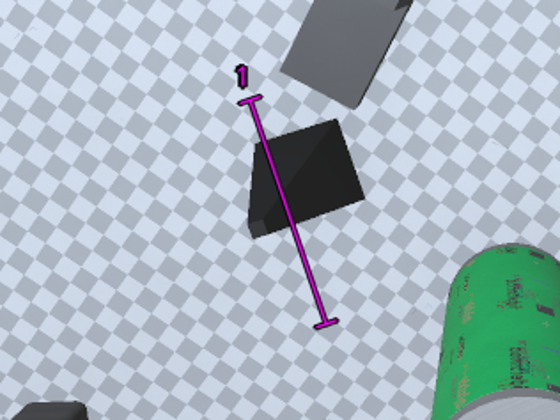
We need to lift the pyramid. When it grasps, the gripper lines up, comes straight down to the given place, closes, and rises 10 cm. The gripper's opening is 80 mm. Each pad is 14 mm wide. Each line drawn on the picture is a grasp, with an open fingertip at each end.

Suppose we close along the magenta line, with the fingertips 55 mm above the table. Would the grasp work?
Yes.
